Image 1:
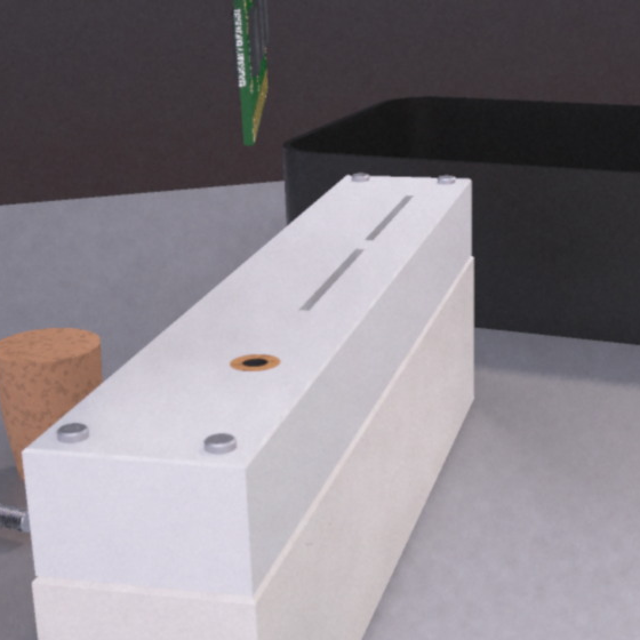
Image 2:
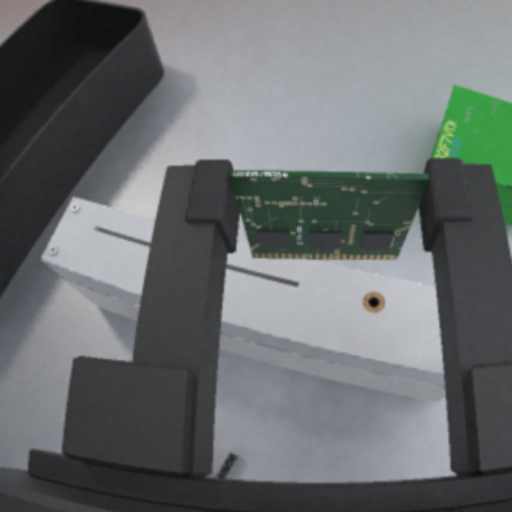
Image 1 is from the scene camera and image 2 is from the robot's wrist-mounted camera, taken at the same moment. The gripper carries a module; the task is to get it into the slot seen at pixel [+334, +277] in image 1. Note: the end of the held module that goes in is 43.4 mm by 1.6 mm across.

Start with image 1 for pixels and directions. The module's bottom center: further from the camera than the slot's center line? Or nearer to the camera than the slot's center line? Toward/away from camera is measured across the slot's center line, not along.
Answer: nearer
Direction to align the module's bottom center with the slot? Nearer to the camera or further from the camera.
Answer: further
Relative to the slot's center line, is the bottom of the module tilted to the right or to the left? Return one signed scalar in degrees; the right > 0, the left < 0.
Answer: 1
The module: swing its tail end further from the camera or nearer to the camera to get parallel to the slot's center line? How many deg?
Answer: further, 3°
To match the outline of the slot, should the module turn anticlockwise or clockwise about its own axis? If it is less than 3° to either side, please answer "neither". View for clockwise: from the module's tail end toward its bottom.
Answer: clockwise
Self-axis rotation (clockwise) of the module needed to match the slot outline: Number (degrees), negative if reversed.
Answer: 15
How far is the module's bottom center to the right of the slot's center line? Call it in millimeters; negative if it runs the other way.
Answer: -13
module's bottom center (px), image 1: x=257, y=115
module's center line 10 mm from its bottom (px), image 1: x=253, y=56
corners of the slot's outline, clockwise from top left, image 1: x=355, y=248, x=365, y=249, x=309, y=310, x=298, y=310
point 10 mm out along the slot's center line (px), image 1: x=332, y=229
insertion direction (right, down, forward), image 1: [0.02, 0.95, 0.32]
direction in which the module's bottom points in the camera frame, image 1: [0.03, 0.93, 0.36]
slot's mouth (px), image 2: x=244, y=271
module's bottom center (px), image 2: x=325, y=257
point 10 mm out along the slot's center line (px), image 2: x=240, y=260
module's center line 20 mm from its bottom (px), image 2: x=327, y=226
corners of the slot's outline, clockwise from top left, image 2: x=195, y=255, x=299, y=282, x=298, y=287, x=193, y=259
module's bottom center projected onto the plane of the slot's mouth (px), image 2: x=327, y=299
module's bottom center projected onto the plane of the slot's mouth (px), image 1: x=268, y=329
